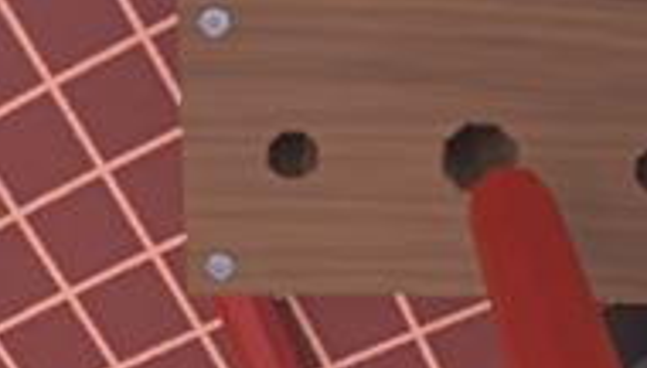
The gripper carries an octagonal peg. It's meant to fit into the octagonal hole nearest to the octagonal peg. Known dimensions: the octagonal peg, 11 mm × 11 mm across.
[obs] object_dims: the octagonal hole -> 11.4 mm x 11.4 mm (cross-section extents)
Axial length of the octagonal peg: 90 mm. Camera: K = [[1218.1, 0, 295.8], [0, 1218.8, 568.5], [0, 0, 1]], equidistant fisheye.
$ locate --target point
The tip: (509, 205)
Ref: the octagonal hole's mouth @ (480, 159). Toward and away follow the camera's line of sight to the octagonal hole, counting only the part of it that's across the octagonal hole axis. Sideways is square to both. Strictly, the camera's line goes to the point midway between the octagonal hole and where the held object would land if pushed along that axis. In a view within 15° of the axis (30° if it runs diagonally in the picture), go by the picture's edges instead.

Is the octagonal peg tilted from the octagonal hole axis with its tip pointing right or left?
right
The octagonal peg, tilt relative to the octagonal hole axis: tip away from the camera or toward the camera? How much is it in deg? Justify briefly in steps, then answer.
If it were straight, the octagonal peg would be seen about 24° from end-on
It's seen about 28° from end-on
Its rear end leans 28 - 24 = 4° away from the camera, so its tip points toward the camera
Answer: toward, 4°
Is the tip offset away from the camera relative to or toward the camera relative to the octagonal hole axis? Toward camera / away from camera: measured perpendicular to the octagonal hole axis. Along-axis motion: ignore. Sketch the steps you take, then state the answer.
Tip at (509, 205), octagonal hole at (480, 159)
Gap along the axis ≈ 28.6 mm
Pushed straight in, it lands at (481, 137)
Its miss has a component of 20.5 px toward the camera
Scale that way ≈ 6.0 px/mm
Offset = 20.5 / 6.0 = 3.4 mm
Answer: toward
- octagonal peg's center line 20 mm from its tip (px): (534, 279)
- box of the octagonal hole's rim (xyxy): [443, 124, 517, 193]
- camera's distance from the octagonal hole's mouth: 19.3 cm
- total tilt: 4°
